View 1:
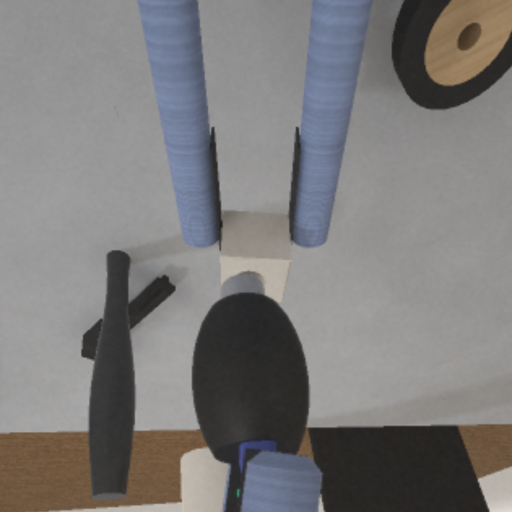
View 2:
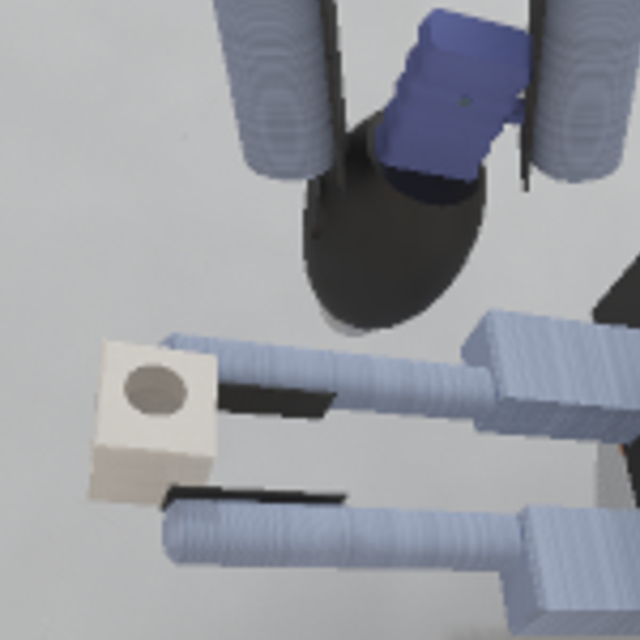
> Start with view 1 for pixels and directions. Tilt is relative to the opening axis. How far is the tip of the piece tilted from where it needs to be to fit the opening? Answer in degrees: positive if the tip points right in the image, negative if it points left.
-5°

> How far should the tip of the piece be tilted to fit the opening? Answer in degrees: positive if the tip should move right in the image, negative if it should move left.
+5°

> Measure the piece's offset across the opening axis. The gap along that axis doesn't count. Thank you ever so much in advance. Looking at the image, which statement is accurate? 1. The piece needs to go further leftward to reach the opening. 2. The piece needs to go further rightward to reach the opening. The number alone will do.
2

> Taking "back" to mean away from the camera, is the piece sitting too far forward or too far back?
too far forward
